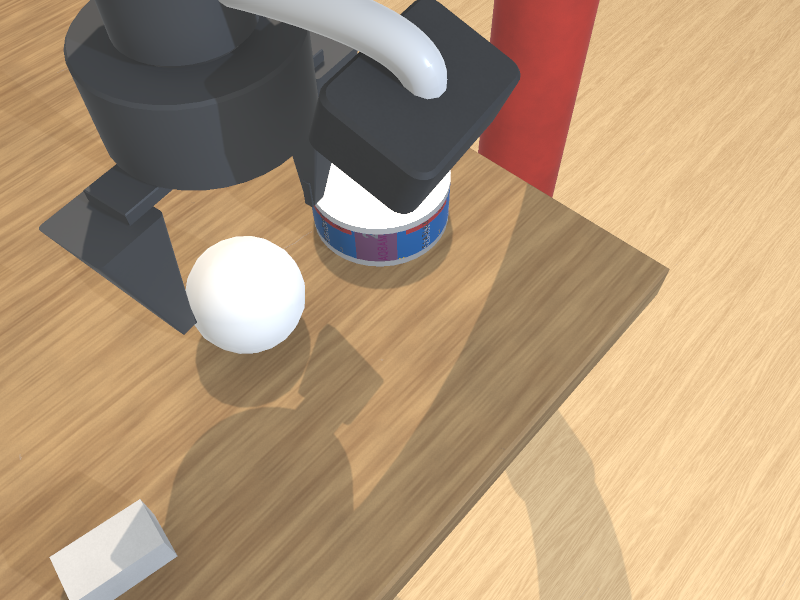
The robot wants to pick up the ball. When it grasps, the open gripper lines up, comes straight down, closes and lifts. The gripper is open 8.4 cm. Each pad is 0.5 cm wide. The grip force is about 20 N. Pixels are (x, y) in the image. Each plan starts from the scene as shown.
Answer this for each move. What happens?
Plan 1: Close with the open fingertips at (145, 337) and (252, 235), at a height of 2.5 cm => A finger catches its edge, and pushes it aside.
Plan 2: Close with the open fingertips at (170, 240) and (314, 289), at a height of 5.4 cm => It slips out of the fingers as they lift.
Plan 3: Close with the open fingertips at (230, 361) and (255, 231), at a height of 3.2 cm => It's held firmly, and lifts cleanly.
